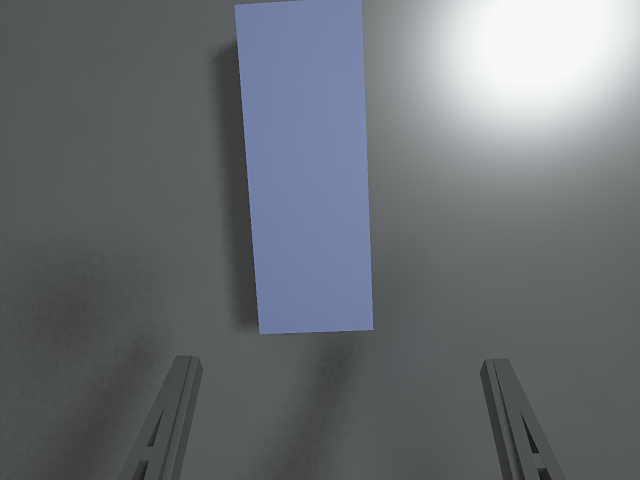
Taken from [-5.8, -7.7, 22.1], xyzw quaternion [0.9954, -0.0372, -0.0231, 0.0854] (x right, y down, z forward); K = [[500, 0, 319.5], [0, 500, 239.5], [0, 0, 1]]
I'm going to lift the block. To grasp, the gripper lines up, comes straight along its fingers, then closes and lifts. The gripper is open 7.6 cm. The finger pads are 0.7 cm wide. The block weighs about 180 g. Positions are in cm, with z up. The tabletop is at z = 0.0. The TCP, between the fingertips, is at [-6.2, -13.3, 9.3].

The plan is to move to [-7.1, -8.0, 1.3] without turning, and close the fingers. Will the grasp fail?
No.

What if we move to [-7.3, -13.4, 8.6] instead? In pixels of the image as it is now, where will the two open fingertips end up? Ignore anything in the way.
[172, 357] and [437, 360]

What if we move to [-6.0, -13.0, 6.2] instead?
[233, 313] and [462, 315]

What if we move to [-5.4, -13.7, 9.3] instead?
[234, 373] and [514, 376]
